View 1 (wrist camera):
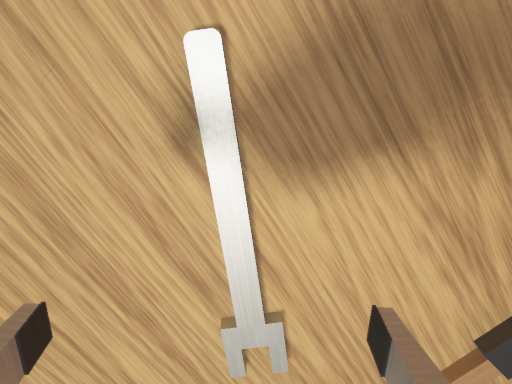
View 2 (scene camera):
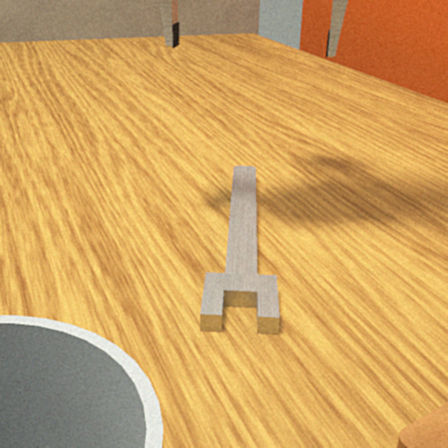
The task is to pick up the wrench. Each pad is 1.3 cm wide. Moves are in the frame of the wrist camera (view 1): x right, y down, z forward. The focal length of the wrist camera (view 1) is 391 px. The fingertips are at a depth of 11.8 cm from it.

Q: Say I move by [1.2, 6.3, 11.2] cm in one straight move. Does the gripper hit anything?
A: No

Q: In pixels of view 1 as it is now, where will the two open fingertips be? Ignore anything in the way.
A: [171, 363] and [334, 364]

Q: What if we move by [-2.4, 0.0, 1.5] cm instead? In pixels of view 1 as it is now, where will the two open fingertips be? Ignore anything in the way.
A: [0, 304] and [285, 307]
